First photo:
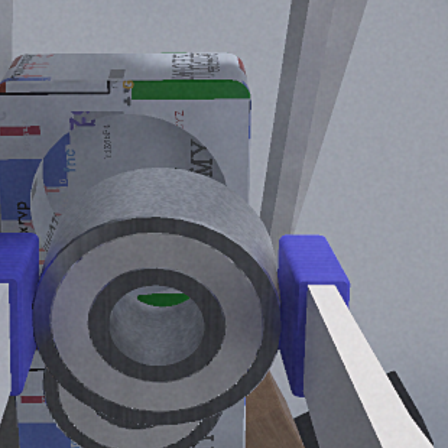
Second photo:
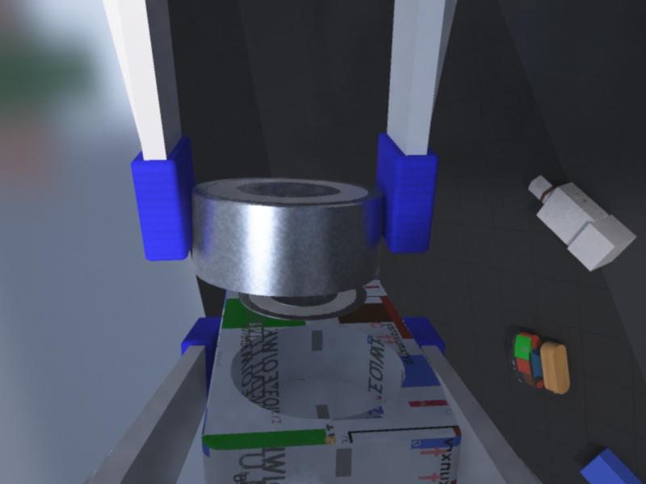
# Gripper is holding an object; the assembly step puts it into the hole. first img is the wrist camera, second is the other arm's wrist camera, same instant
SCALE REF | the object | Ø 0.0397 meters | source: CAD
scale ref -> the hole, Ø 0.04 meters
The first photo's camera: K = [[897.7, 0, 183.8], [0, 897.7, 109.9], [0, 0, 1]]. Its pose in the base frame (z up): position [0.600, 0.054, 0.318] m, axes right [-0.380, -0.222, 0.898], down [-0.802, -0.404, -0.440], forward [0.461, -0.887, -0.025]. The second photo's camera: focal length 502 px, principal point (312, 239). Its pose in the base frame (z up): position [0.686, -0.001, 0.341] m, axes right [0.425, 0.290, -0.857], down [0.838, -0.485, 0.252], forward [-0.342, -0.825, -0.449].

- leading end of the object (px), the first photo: (161, 270)
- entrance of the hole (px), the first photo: (129, 208)
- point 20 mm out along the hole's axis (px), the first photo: (123, 255)
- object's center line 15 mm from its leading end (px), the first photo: (157, 321)
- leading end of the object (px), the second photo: (287, 264)
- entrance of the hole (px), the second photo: (317, 364)
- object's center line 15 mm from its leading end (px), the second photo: (288, 195)
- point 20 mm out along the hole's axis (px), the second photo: (318, 284)
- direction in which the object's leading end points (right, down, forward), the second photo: [-0.03, 0.97, 0.24]
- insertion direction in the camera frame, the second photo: [-0.01, 0.96, 0.29]
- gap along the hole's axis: 25 mm
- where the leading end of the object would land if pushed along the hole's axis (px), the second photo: (287, 364)
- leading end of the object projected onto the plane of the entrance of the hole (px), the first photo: (164, 209)
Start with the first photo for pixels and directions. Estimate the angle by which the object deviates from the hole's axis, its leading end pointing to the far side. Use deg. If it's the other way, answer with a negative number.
-3
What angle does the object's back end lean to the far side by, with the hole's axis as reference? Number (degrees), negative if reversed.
3
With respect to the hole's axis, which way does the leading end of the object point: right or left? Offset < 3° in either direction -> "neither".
neither
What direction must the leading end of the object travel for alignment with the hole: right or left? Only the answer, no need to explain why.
left
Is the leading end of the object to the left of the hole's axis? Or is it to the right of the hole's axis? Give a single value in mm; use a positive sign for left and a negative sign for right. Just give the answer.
-7
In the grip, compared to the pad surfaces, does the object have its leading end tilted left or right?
right
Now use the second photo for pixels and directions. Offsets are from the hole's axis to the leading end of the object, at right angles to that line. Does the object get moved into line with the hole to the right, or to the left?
right
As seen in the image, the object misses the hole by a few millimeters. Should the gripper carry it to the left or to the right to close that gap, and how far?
To the right, 7 mm
